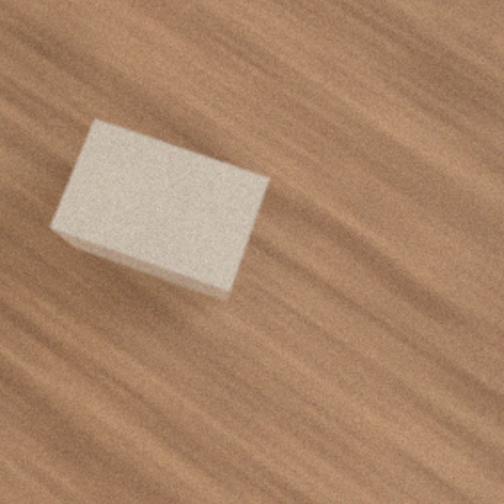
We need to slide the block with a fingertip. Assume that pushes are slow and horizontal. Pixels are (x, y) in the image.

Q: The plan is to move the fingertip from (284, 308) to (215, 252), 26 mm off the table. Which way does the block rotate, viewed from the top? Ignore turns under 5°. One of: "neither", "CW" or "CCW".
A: neither
